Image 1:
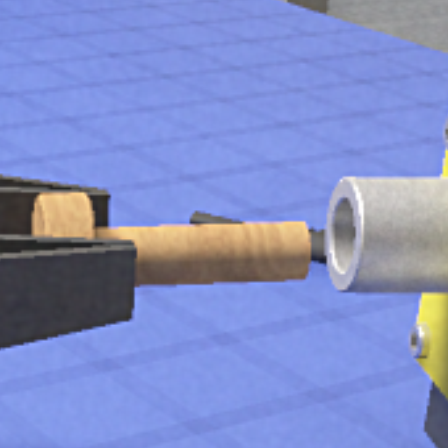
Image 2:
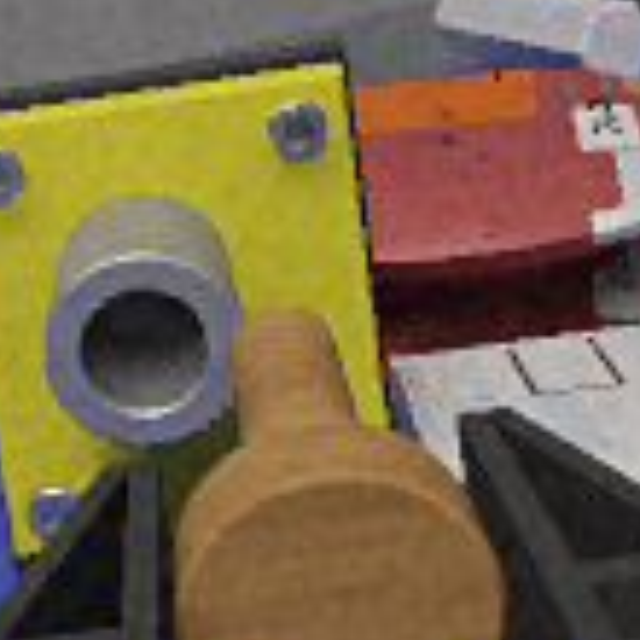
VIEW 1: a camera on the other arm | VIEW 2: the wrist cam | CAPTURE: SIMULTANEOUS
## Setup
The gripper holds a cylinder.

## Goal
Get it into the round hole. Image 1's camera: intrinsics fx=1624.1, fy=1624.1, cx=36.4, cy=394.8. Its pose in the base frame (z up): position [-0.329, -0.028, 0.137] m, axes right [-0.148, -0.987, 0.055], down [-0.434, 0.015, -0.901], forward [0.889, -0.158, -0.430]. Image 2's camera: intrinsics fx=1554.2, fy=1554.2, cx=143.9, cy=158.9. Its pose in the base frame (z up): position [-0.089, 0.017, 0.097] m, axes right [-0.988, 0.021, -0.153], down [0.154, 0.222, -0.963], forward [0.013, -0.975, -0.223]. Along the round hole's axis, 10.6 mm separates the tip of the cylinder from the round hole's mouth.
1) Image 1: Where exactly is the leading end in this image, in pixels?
(302, 251)

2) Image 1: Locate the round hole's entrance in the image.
(342, 235)

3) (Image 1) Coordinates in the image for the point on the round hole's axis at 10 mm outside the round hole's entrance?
(284, 234)

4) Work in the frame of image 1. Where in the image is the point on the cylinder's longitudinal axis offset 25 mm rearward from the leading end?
(146, 256)

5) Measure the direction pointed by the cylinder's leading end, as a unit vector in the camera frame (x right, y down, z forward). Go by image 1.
[0.99, -0.04, 0.11]

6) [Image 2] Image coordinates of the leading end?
(283, 354)

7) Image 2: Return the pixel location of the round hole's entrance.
(144, 352)

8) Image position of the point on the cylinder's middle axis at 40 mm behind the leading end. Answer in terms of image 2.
(337, 606)

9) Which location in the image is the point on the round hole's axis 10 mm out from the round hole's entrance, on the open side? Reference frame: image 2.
(143, 392)

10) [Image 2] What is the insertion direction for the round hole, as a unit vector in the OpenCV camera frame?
[0.00, -0.23, 0.97]

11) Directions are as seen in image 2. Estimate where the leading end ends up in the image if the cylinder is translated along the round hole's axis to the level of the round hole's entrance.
(273, 315)

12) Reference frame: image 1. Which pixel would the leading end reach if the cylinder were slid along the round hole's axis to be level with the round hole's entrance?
(367, 251)

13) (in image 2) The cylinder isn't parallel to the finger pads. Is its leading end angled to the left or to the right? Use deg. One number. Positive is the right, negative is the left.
0

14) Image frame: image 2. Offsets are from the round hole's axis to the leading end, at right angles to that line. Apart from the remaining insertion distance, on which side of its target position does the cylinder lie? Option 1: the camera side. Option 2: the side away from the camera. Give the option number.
1

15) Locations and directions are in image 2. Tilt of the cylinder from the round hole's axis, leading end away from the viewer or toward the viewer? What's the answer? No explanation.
Toward

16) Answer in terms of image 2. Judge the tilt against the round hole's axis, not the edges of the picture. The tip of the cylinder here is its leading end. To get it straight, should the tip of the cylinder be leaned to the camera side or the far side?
Lean it 3° to the far side.
